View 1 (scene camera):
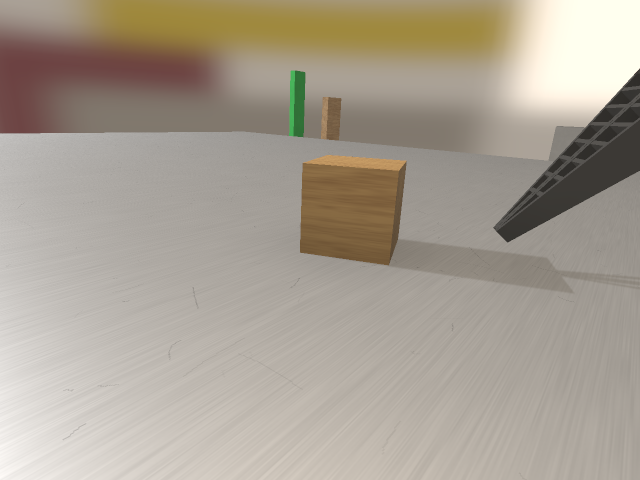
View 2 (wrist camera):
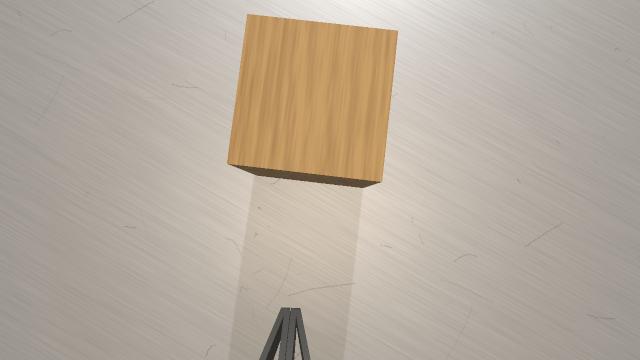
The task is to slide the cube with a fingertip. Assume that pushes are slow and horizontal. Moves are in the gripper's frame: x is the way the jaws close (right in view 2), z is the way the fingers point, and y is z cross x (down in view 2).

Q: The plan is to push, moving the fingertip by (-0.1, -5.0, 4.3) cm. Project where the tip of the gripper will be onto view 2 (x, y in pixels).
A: (293, 131)

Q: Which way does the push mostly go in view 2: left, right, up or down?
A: up

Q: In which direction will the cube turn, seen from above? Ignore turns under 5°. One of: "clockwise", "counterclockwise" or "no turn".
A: clockwise

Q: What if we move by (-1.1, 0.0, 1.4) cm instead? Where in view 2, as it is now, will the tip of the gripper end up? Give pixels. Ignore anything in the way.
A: (265, 279)

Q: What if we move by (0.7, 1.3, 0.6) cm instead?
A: (310, 317)
